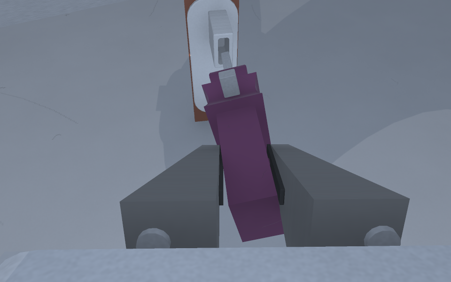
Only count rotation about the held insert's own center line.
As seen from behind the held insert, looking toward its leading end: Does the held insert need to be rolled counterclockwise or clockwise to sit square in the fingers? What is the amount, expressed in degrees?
Clockwise, 12 degrees
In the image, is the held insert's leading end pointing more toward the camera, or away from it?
Away
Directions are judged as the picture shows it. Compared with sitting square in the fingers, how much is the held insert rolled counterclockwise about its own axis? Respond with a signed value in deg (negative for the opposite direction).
12
